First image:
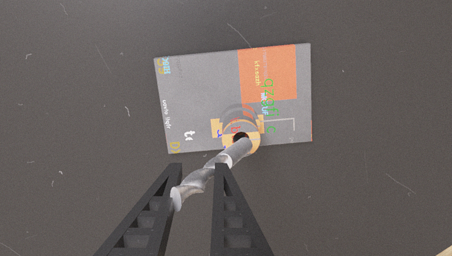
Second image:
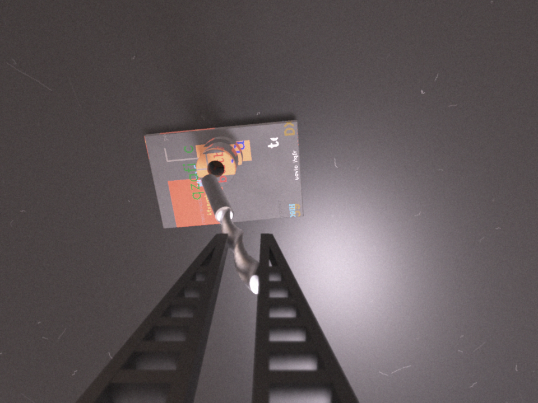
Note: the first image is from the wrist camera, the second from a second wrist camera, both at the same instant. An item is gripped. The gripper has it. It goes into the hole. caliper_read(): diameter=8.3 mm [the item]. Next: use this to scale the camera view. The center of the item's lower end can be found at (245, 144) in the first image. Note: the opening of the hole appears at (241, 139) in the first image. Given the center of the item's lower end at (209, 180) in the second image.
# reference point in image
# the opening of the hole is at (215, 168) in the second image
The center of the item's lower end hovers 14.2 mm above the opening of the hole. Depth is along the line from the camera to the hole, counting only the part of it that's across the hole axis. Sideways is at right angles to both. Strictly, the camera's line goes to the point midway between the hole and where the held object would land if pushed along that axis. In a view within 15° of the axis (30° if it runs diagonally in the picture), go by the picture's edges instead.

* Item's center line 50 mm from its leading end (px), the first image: (212, 170)
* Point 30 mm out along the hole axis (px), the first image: (243, 161)
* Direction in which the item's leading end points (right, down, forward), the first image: [0.32, -0.17, 0.93]
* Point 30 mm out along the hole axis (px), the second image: (206, 184)
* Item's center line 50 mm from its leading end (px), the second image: (231, 231)
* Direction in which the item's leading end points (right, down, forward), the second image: [-0.32, -0.46, 0.83]
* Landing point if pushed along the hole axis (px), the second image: (213, 173)
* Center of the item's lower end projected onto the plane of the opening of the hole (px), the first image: (244, 135)
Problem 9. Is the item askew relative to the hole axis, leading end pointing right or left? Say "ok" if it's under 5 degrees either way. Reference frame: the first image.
Right
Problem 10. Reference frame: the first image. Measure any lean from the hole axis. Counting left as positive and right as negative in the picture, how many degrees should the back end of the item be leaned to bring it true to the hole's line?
-17°
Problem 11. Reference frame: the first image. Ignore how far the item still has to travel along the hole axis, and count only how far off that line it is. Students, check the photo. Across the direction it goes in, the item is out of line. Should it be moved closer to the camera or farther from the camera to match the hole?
Farther
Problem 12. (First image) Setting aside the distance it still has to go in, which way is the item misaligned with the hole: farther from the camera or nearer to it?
Nearer
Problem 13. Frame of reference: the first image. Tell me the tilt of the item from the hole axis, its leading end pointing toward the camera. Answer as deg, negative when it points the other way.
-12
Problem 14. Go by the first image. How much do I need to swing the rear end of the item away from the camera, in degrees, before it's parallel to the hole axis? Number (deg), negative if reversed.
12
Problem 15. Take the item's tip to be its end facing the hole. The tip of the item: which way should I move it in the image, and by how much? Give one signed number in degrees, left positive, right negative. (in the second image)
-21°
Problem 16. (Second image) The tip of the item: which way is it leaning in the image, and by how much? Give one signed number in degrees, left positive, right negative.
21°
